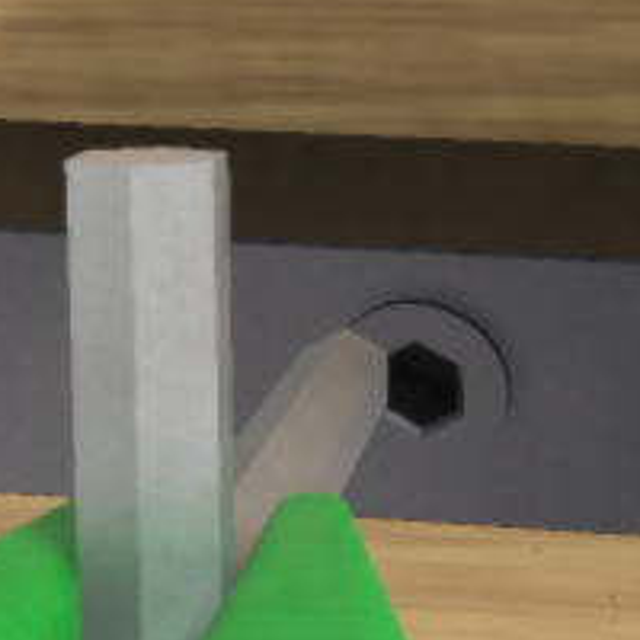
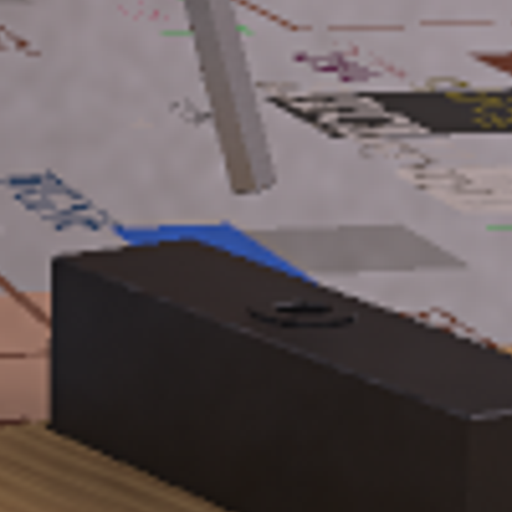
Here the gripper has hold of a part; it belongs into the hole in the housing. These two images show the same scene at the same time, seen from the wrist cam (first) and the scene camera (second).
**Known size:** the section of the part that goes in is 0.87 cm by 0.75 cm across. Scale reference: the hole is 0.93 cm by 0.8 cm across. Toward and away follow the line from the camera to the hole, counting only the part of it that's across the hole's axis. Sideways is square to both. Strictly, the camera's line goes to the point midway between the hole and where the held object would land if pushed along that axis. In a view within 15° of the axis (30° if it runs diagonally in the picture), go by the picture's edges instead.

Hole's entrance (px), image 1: x=417, y=388
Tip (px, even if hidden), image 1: x=345, y=374
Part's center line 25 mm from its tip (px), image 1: x=305, y=439
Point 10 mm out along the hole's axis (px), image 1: x=392, y=433
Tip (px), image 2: x=254, y=187
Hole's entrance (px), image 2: x=303, y=308
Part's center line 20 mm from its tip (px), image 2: x=225, y=71
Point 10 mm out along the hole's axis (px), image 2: x=305, y=249
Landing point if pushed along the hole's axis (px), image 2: x=249, y=317
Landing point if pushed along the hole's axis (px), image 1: x=405, y=279
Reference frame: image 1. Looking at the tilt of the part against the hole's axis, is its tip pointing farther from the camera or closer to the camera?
Farther
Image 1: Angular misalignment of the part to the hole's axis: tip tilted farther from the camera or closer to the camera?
Farther
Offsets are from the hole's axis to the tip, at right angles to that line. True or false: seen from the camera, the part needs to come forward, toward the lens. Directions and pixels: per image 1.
False
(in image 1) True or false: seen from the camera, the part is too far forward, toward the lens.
True
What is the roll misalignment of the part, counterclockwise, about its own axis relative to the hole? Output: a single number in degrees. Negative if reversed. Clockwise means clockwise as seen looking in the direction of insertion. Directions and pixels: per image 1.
0
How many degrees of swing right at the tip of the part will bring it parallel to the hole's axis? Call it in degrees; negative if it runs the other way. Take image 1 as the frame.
1
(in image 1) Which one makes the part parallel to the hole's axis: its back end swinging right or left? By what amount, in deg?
1 degree left
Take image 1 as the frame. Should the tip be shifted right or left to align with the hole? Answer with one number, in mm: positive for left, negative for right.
-6.5
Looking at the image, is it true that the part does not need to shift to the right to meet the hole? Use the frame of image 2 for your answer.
No
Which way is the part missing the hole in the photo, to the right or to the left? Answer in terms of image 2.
It's missing it to the left.
